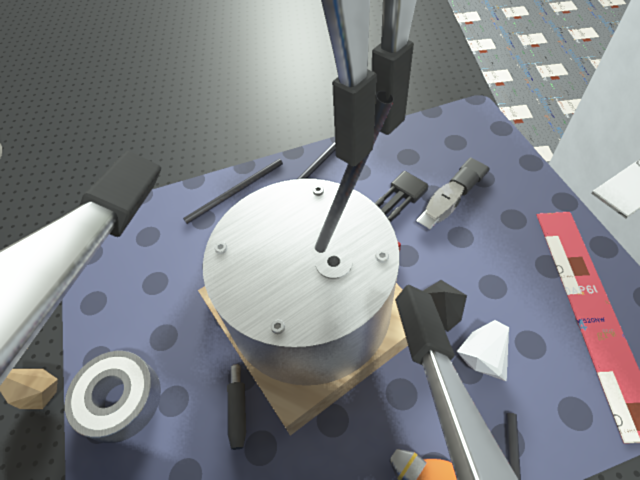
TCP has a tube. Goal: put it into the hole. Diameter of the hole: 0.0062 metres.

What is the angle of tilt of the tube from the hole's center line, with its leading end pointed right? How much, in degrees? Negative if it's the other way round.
-15.3
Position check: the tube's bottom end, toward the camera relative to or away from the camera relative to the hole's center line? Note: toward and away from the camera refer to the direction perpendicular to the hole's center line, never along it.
toward
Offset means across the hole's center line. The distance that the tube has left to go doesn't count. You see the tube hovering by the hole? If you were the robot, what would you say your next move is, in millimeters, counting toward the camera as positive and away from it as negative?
-2.0 mm
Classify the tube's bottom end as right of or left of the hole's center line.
left
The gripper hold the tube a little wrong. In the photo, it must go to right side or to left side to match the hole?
Right side
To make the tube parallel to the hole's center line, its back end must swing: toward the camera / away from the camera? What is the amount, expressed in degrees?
away, 4.7°
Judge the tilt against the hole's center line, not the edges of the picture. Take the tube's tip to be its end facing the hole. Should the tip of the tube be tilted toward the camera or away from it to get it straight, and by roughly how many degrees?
Toward the camera, 4.7°
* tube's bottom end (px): (320, 247)
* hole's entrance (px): (333, 261)
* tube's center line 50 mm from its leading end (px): (351, 175)
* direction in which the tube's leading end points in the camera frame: [-0.21, 0.50, 0.84]
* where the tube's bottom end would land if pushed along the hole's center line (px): (322, 266)
